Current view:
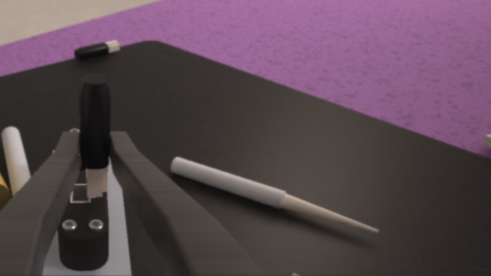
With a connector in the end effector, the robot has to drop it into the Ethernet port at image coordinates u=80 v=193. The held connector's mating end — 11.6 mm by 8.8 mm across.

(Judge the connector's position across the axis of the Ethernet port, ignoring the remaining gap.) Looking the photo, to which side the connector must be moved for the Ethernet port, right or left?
Left
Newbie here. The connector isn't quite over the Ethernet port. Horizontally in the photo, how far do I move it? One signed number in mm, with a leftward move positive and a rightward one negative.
+6.3 mm
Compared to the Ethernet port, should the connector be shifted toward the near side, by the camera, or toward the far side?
Toward the far side, 3.6 mm.
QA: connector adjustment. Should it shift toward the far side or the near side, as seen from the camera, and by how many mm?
Far side, 3.6 mm
